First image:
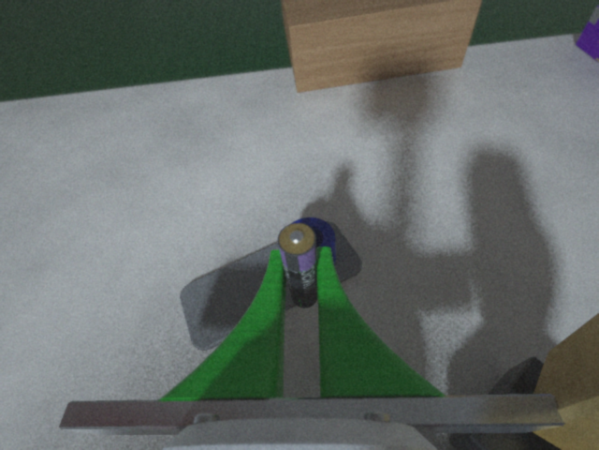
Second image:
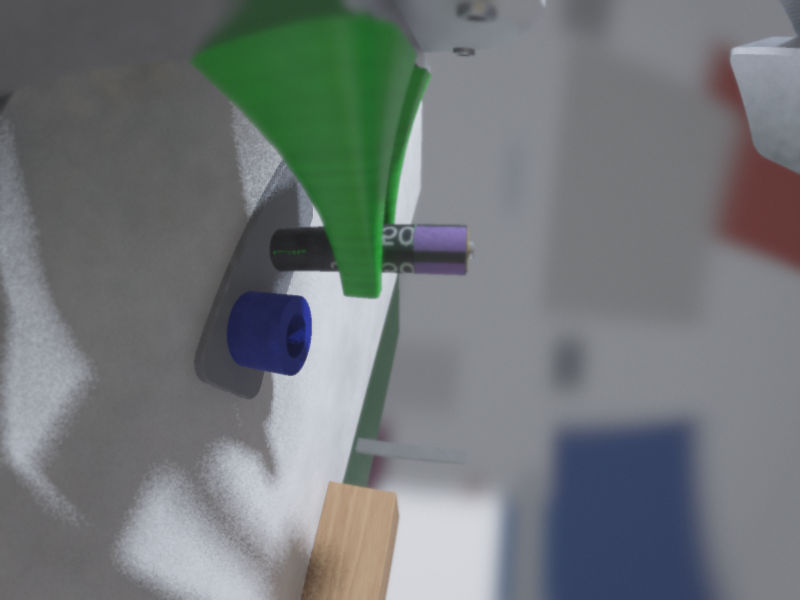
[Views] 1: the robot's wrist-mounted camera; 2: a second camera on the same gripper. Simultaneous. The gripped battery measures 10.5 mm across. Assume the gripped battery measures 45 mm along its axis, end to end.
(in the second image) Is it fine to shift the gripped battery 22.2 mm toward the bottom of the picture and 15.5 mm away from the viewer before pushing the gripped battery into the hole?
Not yet. Tilt the gripped battery's back end 2 degrees toward the bottom of the picture and 5 degrees away from the viewer, pivoting on its tip. Then make that move, and push it straight in.
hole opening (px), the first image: [308, 238]
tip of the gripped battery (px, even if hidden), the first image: [304, 295]
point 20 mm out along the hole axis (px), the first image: [304, 208]
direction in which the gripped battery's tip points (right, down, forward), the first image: [0.05, 0.53, 0.85]
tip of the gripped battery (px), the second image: [280, 249]
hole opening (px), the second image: [296, 335]
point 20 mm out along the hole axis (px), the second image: [362, 344]
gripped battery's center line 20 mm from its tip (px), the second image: [356, 248]
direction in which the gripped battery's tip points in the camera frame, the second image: [-0.98, -0.04, 0.20]
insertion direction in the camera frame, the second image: [-0.99, -0.09, 0.11]
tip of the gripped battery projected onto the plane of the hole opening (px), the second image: [278, 249]
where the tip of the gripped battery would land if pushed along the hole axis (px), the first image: [305, 295]

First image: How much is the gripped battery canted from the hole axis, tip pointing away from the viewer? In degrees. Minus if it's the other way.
+5

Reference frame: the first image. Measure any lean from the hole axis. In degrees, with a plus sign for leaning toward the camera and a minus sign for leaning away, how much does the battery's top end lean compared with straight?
+5°
